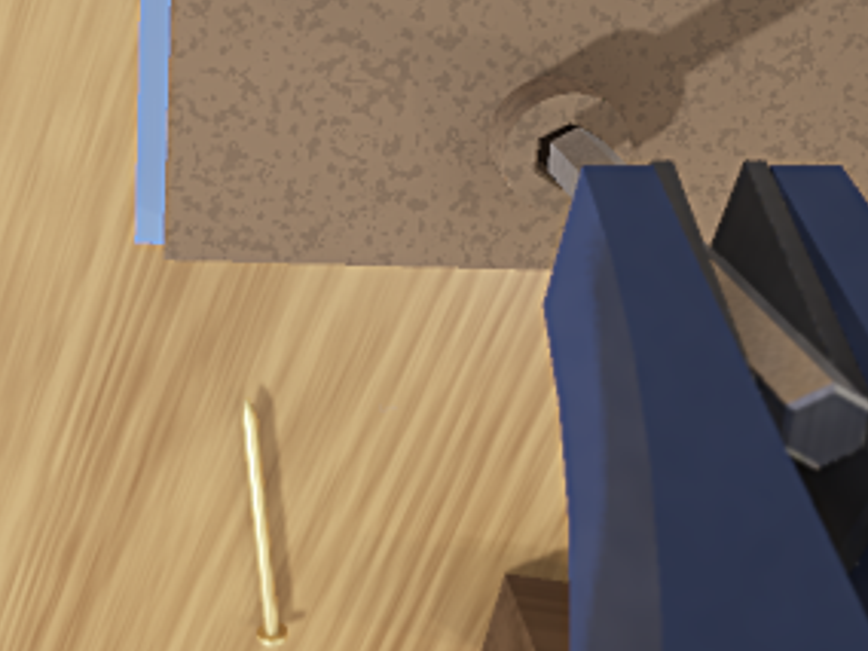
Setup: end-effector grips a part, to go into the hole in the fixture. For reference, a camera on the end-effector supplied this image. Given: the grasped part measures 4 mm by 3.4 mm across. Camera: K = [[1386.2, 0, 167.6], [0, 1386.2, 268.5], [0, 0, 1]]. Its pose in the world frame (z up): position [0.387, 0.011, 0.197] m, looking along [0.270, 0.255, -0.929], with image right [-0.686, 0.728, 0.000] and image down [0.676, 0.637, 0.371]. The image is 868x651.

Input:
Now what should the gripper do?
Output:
It's lined up and straight, so slide it straight in.

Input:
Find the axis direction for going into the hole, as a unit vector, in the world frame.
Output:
[0.00, 0.00, -1.00]

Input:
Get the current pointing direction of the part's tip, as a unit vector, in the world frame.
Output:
[0.00, 0.00, -1.00]

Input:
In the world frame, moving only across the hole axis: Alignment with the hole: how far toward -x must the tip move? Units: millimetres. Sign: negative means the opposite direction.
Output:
0
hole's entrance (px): (567, 155)
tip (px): (574, 155)
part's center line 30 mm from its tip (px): (753, 348)
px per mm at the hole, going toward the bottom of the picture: 14.4
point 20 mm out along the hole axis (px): (666, 265)
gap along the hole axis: 2 mm
